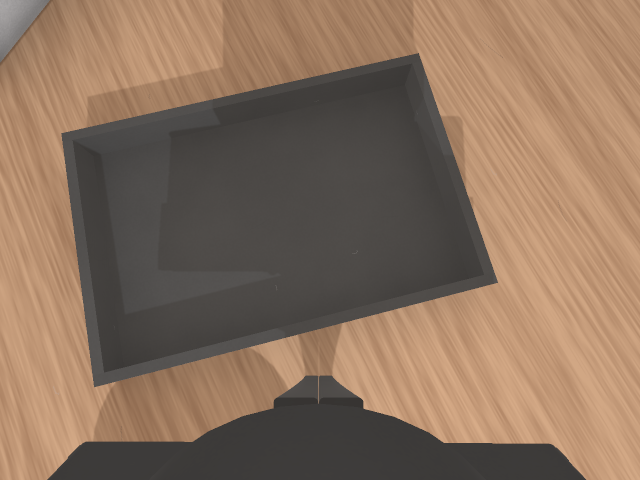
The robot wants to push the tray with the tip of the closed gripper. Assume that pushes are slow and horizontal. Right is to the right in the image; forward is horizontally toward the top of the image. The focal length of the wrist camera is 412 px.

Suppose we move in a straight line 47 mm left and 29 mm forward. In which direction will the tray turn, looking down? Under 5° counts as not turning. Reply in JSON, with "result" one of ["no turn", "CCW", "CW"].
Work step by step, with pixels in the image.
The push goes from [318, 386] to [197, 307].
In the image, it goes mostly left.
The center of mass is at [274, 214].
The push's line passes below the center of mass.
Pushing left, below the center of mass, turns it clockwise.
Answer: {"result": "CW"}
